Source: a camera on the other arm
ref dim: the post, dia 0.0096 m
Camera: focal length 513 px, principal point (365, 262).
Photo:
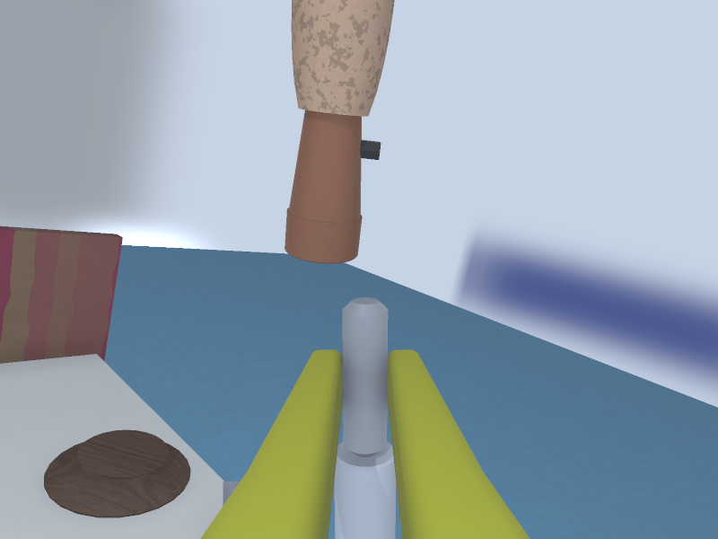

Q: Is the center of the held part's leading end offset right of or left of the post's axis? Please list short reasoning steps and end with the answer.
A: Leading end at (321, 251), post at (365, 300)
Gap along the axis ≈ 10.8 mm
Pushed straight on, it lands at (322, 304)
Its miss has a component of 42.9 px left
Scale that way ≈ 4.83 px/mm
Offset = 42.9 / 4.83 = 8.9 mm
Answer: left

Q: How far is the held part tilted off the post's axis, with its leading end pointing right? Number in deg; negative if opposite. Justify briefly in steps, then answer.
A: Leading end at (321, 251)
30 mm back along its center line: (335, 95)
If it were straight, that would be at (319, 96)
The difference has a component of 16.8 px right
At about 5.38 px/mm, that's 16.8 / 5.38 = 3.1 mm
Its tail end leans asin(3.1 / 30) = 6° that way, so its leading end points left
Answer: -6

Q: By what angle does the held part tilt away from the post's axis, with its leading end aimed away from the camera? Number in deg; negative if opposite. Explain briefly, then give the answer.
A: If it were straight, the held part would be seen about 81° from end-on
It's seen about 72° from end-on
Its tail end leans 81 - 72 = 9° toward the camera, so its leading end points away from the camera
Answer: 9

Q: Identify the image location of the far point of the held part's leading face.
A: (323, 241)

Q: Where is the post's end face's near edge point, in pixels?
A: (365, 304)

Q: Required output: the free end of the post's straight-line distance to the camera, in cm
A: 10.8 cm

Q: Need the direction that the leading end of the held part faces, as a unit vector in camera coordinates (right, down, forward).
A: [-0.11, 0.94, 0.32]

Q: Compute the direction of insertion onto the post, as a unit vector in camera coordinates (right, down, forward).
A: [0.00, 0.98, 0.18]
